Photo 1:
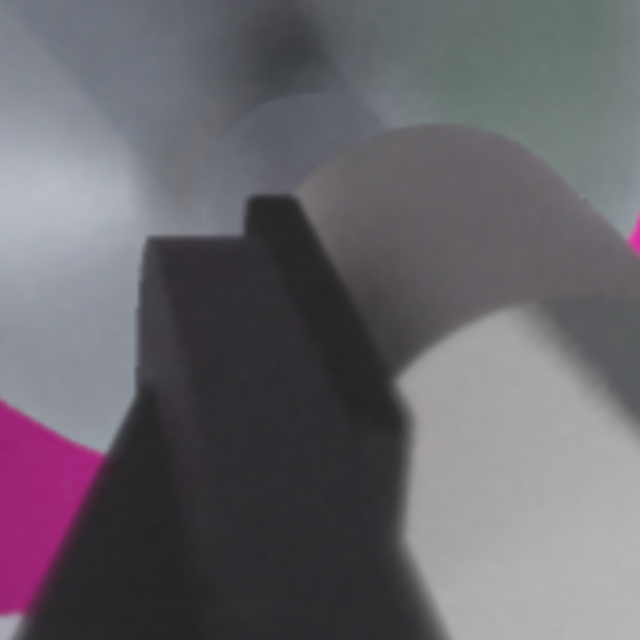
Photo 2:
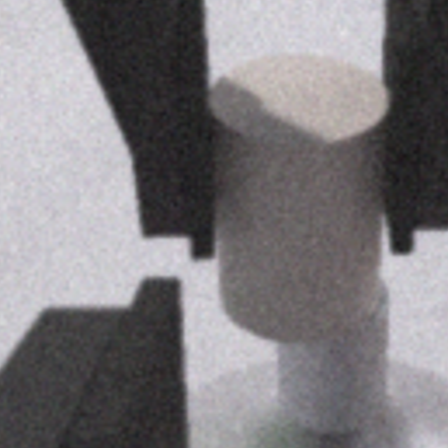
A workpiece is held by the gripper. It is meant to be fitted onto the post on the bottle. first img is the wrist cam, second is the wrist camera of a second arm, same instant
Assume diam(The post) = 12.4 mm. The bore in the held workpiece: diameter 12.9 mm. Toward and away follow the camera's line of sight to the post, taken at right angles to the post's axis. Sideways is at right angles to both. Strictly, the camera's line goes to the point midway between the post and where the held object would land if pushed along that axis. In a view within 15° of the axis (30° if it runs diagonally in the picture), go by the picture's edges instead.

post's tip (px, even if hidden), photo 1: (353, 282)
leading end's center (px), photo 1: (424, 284)
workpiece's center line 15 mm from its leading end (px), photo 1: (502, 407)
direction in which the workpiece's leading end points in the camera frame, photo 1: [0.01, -0.33, 0.94]
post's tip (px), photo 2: (332, 294)
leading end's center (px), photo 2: (299, 294)
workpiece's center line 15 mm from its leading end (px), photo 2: (299, 176)
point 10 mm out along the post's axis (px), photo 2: (333, 217)
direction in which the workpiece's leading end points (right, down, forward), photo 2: [-0.02, 0.78, 0.63]
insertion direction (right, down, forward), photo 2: [-0.02, 0.78, 0.62]
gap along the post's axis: 0.2 mm
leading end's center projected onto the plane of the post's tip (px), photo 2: (299, 295)
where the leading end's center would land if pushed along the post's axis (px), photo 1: (423, 283)
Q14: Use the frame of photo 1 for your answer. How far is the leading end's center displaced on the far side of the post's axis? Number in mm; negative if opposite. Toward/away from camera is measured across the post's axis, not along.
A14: +1.9
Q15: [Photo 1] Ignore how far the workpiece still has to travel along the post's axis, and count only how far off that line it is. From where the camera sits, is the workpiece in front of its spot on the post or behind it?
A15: behind
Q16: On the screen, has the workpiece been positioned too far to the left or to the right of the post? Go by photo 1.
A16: It has been positioned too far to the right.
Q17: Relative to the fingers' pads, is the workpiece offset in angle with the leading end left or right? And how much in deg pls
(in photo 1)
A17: 0.5 deg right
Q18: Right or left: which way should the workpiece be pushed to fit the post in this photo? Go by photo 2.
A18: It should be pushed to the right.
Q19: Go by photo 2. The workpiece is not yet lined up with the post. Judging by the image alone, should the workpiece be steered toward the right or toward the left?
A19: Toward the right
